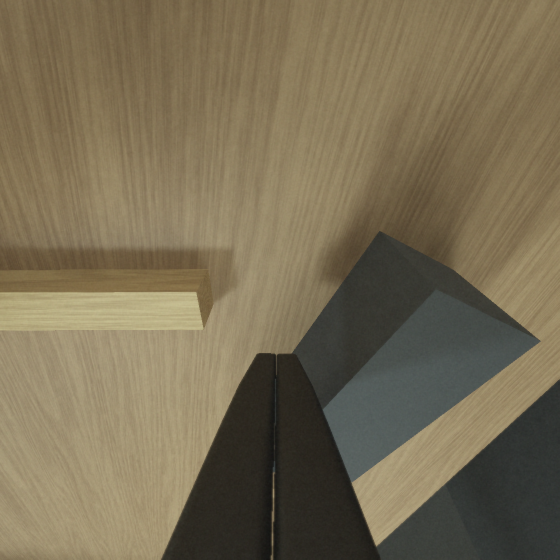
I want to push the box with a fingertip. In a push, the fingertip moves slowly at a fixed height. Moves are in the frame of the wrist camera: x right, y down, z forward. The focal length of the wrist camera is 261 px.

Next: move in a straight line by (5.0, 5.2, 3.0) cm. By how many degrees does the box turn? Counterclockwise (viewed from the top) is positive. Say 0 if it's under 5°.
42

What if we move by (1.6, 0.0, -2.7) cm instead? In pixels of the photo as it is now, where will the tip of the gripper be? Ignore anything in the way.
(324, 392)

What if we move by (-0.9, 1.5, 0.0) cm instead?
(254, 400)

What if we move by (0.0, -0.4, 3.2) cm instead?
(277, 339)

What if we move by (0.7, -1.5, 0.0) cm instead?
(292, 329)
